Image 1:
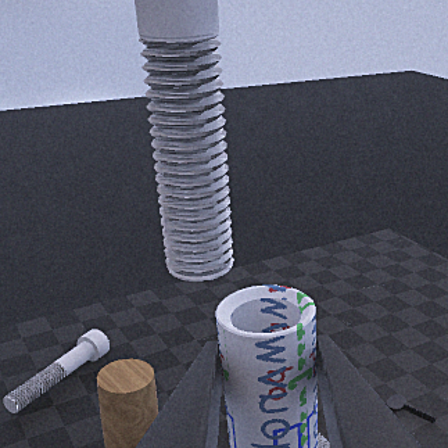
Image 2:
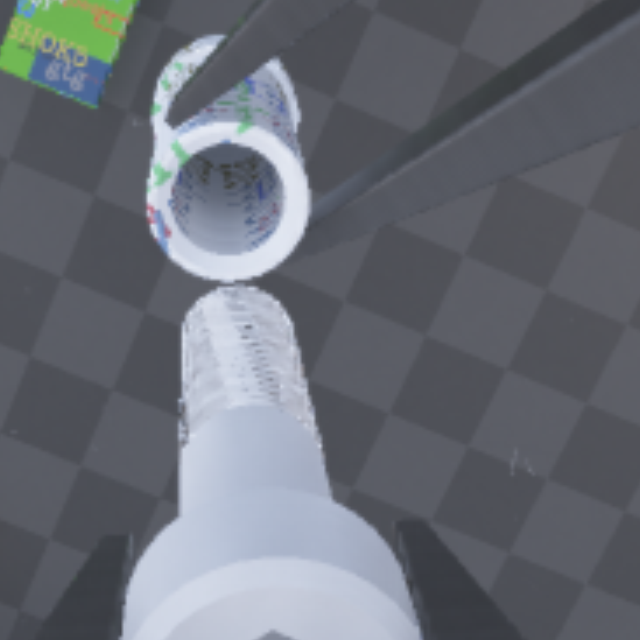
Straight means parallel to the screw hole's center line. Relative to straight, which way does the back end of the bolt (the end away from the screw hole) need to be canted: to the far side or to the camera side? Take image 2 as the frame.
Far side
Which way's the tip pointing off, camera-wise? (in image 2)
Away from the camera.
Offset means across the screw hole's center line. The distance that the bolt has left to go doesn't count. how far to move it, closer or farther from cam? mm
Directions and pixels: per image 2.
closer, 17.5 mm
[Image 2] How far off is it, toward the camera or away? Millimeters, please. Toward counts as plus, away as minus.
-17.5 mm
